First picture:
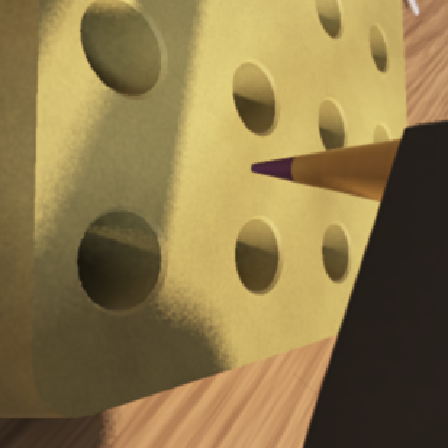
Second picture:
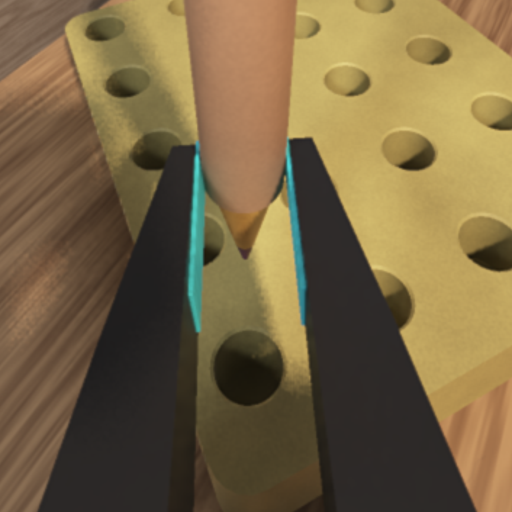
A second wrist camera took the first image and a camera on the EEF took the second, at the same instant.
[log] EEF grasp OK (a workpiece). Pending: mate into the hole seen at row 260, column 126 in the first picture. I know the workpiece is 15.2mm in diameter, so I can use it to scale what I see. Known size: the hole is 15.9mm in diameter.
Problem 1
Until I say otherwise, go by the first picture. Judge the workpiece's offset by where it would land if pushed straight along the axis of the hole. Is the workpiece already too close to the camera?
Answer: No

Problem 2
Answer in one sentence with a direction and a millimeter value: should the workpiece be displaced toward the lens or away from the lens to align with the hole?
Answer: It should be displaced 7.9 mm toward the lens.

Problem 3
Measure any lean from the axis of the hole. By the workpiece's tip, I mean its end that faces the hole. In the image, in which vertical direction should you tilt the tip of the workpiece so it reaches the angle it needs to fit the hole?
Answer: Down

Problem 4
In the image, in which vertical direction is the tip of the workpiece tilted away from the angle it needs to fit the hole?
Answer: Up

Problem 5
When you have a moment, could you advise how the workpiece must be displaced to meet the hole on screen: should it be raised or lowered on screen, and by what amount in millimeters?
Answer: Lowered, 13.1 mm

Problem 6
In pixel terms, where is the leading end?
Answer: [253, 168]

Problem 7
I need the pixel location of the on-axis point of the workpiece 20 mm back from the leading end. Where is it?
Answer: [365, 171]

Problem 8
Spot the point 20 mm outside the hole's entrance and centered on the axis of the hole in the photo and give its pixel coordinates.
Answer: [237, 252]

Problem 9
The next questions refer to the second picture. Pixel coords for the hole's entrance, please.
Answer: [248, 364]

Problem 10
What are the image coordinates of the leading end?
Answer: [245, 256]

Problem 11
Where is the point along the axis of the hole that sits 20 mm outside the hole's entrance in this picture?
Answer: [243, 322]

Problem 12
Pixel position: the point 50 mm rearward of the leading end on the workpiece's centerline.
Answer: [242, 122]

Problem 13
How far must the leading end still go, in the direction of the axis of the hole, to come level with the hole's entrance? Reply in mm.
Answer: 18.5 mm

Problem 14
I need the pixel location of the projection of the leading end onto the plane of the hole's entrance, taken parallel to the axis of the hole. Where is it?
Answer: [248, 297]

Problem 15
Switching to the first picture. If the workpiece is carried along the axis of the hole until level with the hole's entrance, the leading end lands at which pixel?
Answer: [158, 177]
